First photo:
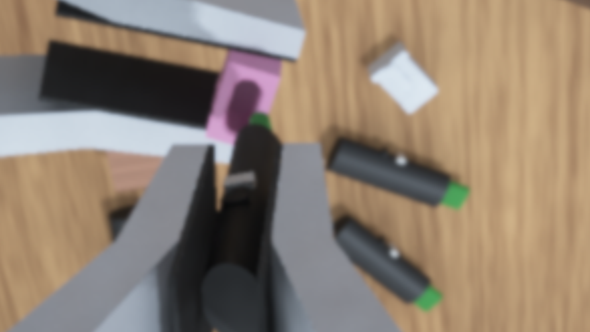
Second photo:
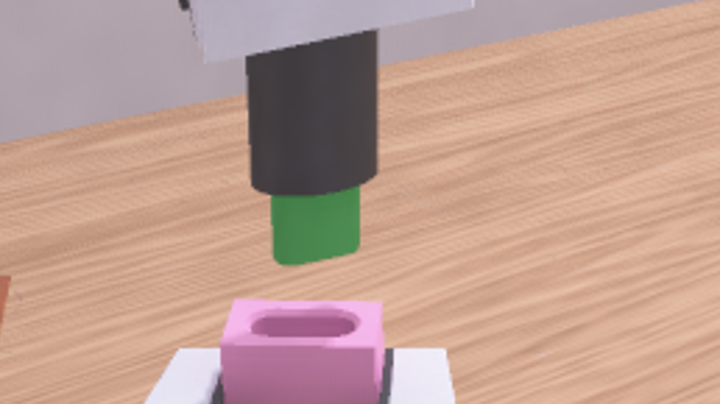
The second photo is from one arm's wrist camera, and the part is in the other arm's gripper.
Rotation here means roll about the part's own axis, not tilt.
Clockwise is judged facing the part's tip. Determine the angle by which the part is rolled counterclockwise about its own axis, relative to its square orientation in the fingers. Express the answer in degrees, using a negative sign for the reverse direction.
-11
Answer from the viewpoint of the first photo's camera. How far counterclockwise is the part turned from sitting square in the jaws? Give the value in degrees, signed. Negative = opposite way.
+11
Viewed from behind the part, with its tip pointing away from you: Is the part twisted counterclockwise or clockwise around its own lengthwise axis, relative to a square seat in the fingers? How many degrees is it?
Counterclockwise, 11°
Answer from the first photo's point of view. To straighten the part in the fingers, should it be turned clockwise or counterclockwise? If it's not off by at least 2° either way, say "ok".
Clockwise
